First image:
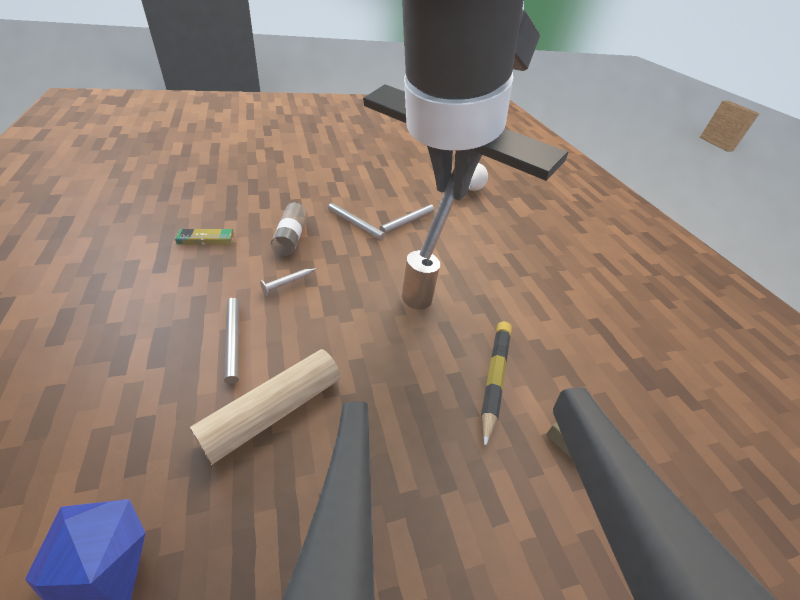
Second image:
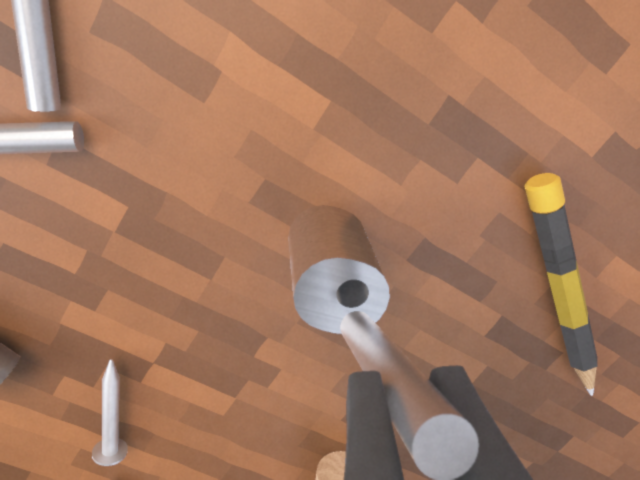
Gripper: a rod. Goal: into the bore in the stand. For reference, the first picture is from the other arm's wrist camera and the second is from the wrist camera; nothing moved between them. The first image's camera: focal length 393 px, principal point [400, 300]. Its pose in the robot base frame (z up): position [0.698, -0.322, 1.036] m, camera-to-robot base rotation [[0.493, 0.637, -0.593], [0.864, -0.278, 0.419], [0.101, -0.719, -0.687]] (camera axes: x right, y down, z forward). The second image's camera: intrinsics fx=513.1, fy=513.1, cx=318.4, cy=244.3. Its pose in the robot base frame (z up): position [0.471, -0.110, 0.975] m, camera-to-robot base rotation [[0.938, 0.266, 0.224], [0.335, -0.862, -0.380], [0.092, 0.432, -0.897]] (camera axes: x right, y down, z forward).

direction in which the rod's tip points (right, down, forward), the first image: [-0.34, 0.85, 0.41]
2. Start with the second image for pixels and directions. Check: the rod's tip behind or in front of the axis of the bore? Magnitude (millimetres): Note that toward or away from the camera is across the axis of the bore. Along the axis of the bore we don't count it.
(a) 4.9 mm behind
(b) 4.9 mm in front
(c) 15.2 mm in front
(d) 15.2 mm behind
a
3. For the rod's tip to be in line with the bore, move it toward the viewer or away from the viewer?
toward
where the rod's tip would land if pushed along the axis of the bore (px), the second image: [352, 309]
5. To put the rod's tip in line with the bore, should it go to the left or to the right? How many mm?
1.4 mm right
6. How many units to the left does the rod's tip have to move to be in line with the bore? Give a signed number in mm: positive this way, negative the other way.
-1.4
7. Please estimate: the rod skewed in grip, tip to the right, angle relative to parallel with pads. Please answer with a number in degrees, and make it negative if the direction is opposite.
0
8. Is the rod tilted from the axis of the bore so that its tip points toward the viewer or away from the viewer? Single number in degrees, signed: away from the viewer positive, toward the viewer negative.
22
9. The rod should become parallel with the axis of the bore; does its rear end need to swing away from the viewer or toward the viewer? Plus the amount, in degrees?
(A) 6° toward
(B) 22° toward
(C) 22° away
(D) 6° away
C
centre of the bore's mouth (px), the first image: [427, 262]
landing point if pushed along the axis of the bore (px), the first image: [423, 265]
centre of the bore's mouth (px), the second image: [352, 293]
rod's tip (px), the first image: [424, 256]
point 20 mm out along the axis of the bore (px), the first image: [431, 240]
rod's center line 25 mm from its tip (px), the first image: [437, 224]
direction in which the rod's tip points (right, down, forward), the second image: [-0.09, -0.06, 0.99]
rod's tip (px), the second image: [356, 327]
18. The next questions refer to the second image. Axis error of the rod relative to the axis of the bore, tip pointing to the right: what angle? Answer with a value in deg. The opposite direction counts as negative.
-6
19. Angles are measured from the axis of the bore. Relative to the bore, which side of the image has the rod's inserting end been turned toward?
Left
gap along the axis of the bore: 8.5 mm
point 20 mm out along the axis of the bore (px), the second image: [365, 337]
